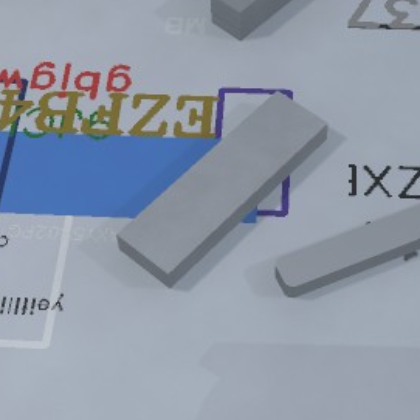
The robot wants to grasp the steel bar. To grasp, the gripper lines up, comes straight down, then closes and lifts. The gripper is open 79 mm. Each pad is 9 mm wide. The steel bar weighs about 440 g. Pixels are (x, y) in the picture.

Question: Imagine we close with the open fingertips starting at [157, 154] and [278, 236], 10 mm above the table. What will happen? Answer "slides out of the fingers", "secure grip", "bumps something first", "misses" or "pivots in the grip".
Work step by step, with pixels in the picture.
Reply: Way in: clear.
The fingers overlap it by 3 mm from their tips.
Width at the pads: 34 mm
Once gripped, the pads press on it head-on.
Weight: about 440 g
Center of mass: [226, 184], 10 mm horizontally from the middle of where it's gripped
The pads can hold that.
Answer: secure grip
